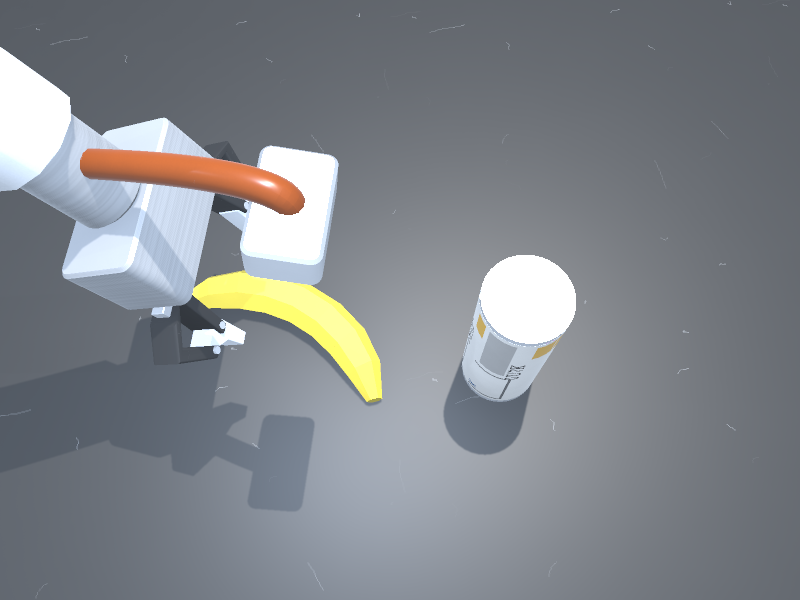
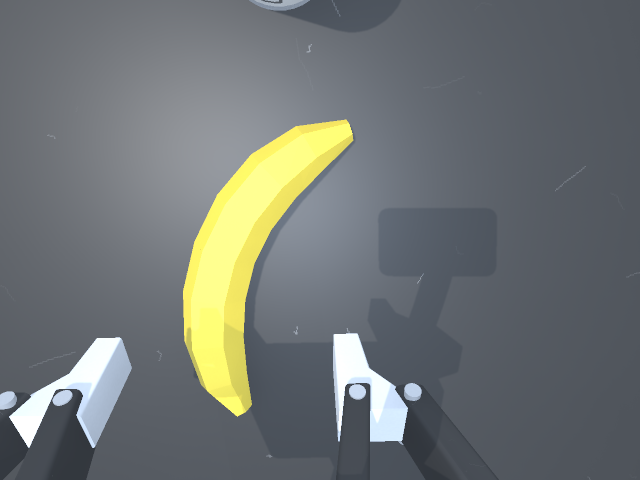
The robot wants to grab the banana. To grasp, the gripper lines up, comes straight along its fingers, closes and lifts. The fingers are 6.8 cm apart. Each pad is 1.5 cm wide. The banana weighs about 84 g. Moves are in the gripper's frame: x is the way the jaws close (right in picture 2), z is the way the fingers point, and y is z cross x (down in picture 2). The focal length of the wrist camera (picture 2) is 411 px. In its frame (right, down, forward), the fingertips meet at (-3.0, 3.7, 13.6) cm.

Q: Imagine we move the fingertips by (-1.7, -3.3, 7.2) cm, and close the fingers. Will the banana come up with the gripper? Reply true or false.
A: false
